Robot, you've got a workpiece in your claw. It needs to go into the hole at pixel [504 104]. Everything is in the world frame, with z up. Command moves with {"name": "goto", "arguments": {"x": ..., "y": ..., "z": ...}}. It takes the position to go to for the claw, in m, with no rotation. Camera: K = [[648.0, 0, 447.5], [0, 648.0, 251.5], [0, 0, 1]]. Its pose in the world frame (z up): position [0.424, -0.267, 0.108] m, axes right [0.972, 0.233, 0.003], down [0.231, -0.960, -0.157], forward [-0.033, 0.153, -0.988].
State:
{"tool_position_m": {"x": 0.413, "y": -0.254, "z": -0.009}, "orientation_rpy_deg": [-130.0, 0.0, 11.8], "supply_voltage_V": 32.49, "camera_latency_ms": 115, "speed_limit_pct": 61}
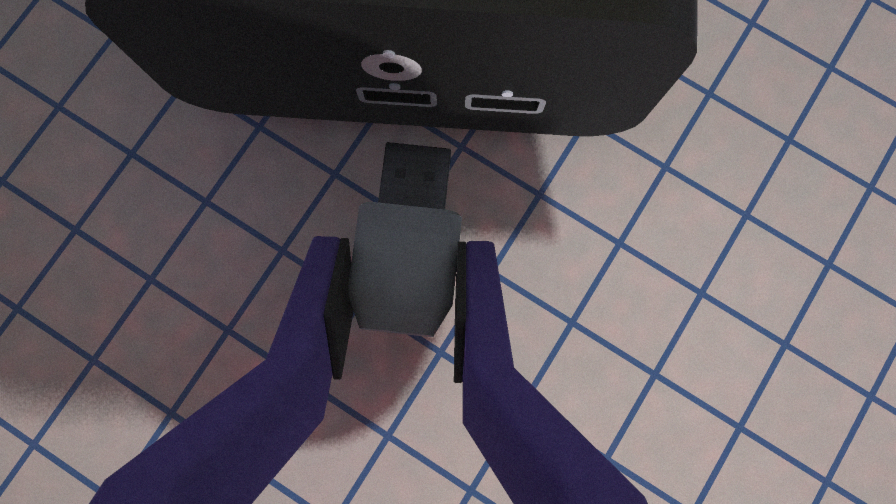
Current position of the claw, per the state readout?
{"x": 0.413, "y": -0.254, "z": -0.009}

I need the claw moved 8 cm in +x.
{"name": "goto", "arguments": {"x": 0.493, "y": -0.254, "z": -0.009}}
